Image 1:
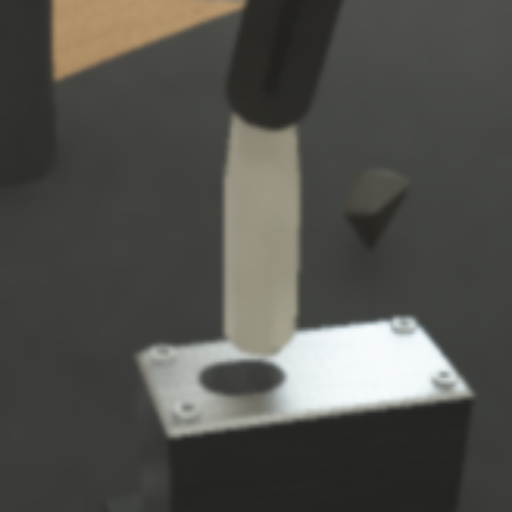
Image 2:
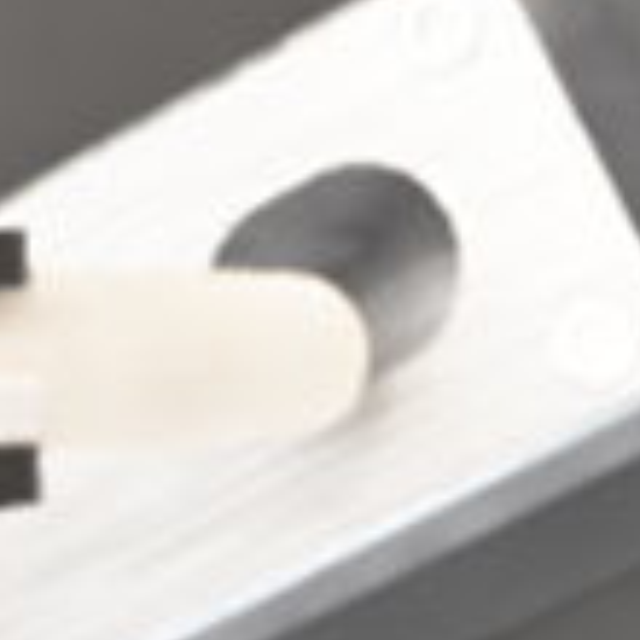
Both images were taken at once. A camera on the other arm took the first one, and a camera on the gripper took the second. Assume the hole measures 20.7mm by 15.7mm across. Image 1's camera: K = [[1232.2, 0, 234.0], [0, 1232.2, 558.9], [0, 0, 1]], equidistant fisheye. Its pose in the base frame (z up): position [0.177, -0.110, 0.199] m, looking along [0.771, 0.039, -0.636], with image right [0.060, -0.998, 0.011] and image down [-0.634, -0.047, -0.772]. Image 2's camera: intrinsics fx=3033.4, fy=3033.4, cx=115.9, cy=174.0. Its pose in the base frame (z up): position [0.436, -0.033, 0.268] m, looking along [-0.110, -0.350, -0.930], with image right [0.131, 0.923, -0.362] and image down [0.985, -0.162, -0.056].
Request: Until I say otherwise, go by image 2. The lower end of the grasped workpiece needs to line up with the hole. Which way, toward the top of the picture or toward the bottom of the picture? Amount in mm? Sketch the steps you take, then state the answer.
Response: Leading end at [273, 350], hole at [331, 281]
Gap along the axis ≈ 4.9 mm
Pushed straight in, it lands at [294, 351]
Its miss has a component of 70.8 px toward the bottom of the picture
Scale that way ≈ 13.44 px/mm
Offset = 70.8 / 13.44 = 5.3 mm
=> 5.3 mm up

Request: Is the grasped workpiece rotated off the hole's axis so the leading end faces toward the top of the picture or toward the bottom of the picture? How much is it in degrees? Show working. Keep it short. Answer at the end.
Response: Leading end at [273, 350]
50 mm back along its center line: [8, 366]
If it were straight, that would be at [1, 349]
The difference has a component of 16.9 px toward the bottom of the picture
At about 17.36 px/mm, that's 16.9 / 17.36 = 1.0 mm
Its back end leans asin(1.0 / 50) = 1° that way, so its leading end points toward the top of the picture
=> 1° up

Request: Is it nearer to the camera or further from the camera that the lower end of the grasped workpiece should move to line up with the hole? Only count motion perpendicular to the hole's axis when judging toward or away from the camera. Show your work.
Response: Image 2: leading end at [273, 350], hole at [331, 281]
Image 1: leading end at [259, 349], hole at [242, 377]
Let g be the gap along the axis, d the offset away from image 2's camera, and s the offset downward in image 2
s ≈ 5.3 mm
In image 2 it looks 3.9 mm out along the axis: 0.3 g + 0.95 d - 0.04 s = 3.9
In image 1 it looks 6.5 mm out along the axis: 0.86 g - 0.12 d + 0.5 s = 6.5
Solving: g = 4.9 mm, d = 2.8 mm
=> nearer

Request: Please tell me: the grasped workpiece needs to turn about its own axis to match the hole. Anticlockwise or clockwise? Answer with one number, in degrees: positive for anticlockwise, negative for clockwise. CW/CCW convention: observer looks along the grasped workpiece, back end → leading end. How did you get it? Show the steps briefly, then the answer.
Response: Across its leading end, its midline runs from [270, 397] to [276, 304]
Matched to the hole, that would run from [294, 393] to [253, 309]
So it's rolled about 31° clockwise
=> 31

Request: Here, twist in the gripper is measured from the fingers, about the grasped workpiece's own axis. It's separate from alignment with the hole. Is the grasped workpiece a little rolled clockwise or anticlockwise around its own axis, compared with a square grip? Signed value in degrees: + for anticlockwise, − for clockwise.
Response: -8

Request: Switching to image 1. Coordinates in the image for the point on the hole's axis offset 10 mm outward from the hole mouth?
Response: [242, 339]

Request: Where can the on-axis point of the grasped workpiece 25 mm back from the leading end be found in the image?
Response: [261, 250]

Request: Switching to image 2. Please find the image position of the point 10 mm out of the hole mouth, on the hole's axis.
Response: [290, 278]

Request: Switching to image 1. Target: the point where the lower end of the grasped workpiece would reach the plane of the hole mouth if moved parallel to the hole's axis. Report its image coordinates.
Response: [258, 367]

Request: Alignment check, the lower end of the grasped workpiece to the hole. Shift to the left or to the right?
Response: left

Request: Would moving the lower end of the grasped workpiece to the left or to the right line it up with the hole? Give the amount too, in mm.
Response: 3.8 mm left

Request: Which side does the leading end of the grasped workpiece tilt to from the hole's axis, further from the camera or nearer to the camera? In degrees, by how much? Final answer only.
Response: 1° nearer
